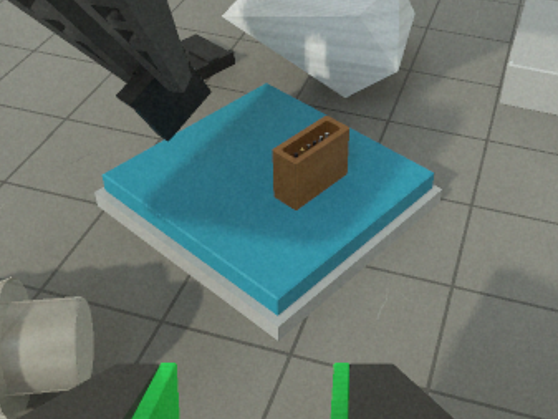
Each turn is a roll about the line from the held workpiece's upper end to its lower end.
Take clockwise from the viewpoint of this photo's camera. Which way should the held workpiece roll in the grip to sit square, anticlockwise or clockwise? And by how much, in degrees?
anticlockwise, 20°
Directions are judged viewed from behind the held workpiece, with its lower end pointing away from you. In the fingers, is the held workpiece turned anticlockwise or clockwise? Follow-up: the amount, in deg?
clockwise, 20°
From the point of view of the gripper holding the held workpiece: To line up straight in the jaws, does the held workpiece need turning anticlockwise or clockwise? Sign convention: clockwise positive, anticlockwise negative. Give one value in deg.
-20
